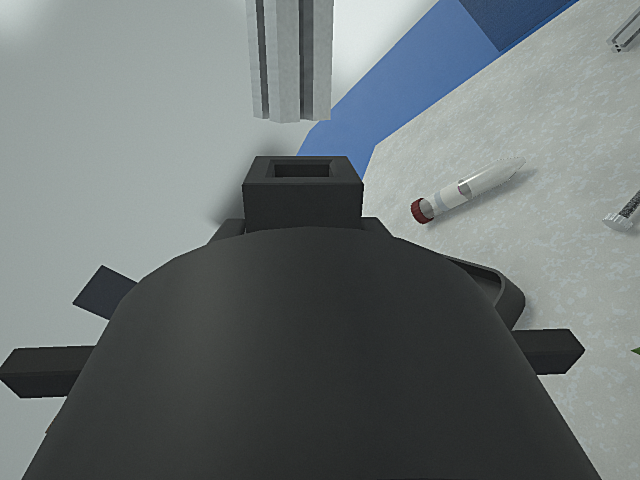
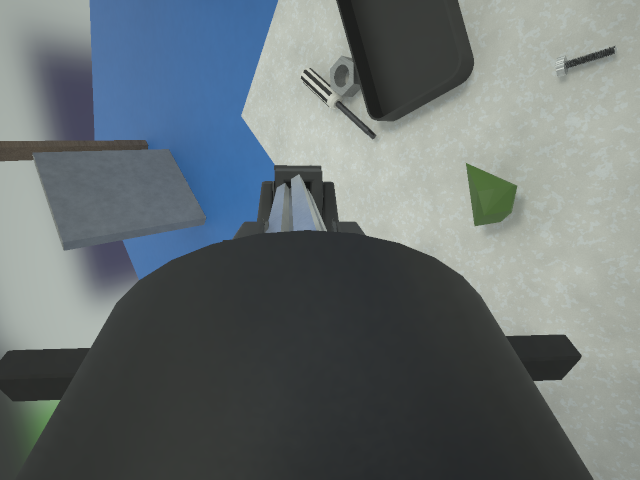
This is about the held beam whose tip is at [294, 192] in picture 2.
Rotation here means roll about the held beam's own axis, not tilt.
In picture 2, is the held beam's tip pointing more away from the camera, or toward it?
Away
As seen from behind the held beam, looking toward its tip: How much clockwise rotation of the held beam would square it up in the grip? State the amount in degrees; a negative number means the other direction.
31
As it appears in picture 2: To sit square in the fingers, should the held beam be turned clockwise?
Yes
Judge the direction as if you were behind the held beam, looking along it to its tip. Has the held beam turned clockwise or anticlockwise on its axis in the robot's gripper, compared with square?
Anticlockwise
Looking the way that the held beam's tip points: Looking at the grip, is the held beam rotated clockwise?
No
